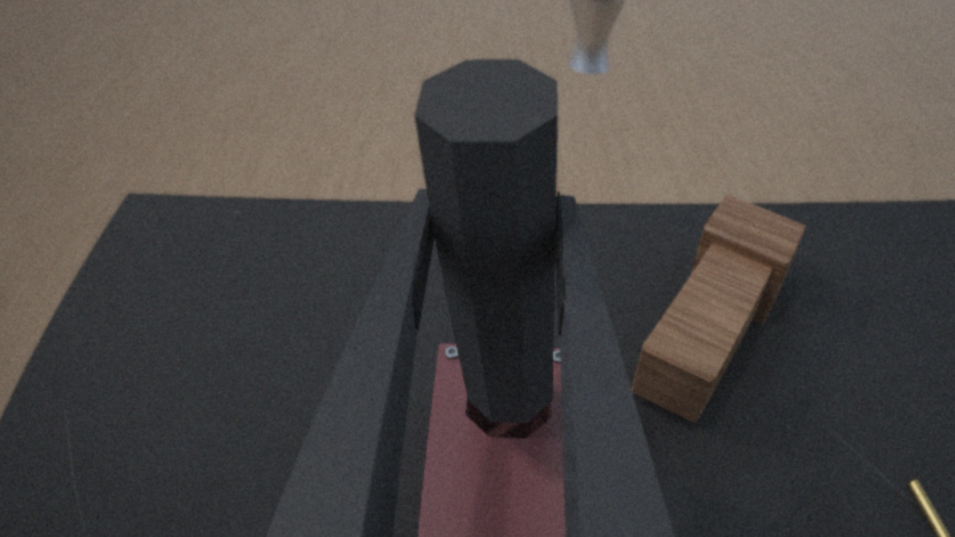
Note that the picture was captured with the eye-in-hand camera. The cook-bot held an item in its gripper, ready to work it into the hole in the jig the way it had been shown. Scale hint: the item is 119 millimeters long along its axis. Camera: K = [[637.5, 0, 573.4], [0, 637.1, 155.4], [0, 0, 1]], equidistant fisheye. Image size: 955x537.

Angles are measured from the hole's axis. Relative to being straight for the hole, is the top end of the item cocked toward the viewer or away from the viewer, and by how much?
Toward the viewer, 7°
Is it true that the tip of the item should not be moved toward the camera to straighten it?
No
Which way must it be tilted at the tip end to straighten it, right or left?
left
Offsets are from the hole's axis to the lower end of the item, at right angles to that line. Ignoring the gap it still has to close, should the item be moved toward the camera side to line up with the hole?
No
